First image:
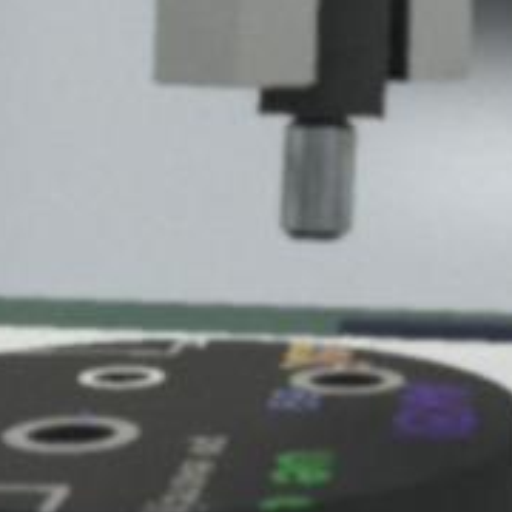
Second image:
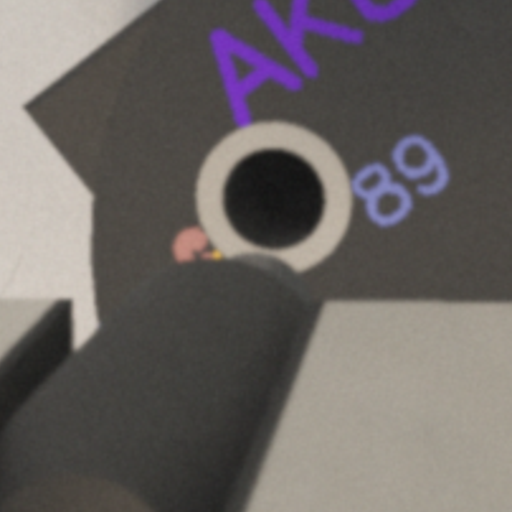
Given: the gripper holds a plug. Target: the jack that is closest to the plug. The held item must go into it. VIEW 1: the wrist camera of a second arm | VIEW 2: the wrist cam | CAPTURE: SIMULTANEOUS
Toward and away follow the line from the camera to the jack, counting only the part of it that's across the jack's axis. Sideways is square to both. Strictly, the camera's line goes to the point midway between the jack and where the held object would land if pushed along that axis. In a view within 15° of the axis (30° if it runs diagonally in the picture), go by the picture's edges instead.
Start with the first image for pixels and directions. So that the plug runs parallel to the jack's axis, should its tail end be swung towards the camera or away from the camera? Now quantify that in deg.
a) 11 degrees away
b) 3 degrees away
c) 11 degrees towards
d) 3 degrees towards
d

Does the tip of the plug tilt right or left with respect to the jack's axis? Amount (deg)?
Left, 1 degree

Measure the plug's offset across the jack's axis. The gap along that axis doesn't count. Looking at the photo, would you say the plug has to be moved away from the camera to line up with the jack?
No

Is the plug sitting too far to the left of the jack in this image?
Yes

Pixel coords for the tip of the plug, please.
(315, 239)

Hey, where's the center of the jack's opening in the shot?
(346, 380)

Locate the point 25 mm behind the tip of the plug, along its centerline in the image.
(325, 22)

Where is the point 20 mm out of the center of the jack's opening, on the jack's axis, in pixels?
(351, 201)

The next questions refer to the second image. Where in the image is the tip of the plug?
(259, 302)

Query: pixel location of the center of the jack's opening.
(273, 199)

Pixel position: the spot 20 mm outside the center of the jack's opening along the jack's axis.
(235, 259)

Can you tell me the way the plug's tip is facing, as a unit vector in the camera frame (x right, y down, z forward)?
[0.09, -0.18, 0.98]

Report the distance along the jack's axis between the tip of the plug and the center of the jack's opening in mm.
15.4 mm

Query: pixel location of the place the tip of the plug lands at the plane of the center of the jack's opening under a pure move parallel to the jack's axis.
(286, 251)

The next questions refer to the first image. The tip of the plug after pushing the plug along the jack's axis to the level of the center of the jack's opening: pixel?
(311, 376)
